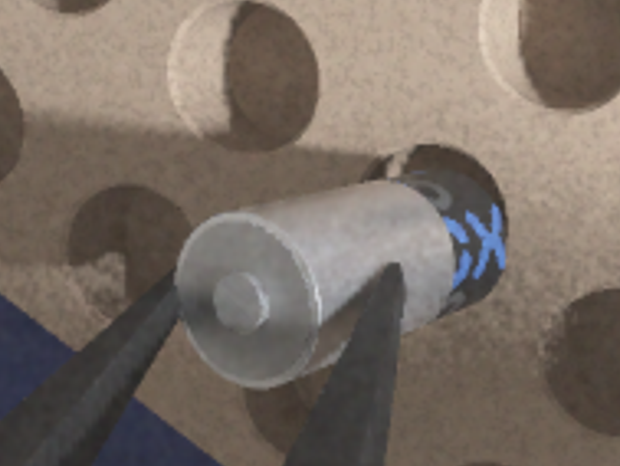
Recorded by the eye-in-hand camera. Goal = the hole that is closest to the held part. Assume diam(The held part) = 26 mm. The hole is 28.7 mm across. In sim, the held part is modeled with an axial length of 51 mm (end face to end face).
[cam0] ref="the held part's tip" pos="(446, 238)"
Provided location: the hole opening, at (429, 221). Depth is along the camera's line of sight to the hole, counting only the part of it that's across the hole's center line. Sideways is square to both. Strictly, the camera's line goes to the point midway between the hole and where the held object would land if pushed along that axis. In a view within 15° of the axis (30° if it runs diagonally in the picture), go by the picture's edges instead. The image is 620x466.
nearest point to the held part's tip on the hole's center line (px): (418, 226)
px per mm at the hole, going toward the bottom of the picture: 5.4
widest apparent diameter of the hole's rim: 155 px
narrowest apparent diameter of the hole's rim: 142 px
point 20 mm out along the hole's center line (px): (381, 243)
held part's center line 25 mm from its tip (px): (357, 266)
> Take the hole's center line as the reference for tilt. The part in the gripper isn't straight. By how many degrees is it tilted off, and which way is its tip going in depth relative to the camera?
10°, tip toward the camera
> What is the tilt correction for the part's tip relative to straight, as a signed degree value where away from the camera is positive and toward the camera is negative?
+10°
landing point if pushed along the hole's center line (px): (456, 233)
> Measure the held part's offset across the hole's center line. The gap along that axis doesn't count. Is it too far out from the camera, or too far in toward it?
Too far in toward the camera, 3.6 mm.
